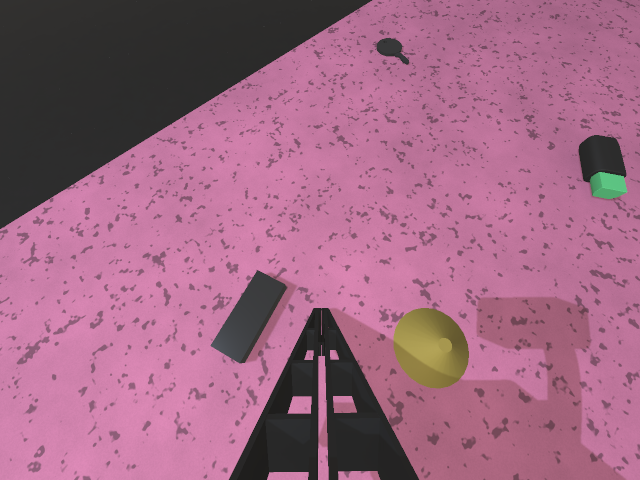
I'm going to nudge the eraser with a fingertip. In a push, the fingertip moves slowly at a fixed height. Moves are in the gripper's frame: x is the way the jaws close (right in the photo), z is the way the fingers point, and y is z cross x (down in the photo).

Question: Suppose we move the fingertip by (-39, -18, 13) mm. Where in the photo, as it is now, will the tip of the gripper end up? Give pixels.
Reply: (262, 280)

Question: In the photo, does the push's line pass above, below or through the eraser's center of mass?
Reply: Above it

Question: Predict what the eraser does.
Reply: It slides, and turns counterclockwise by about 35° (seen from above).

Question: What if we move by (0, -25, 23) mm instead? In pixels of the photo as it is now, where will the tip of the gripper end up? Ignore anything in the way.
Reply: (320, 264)
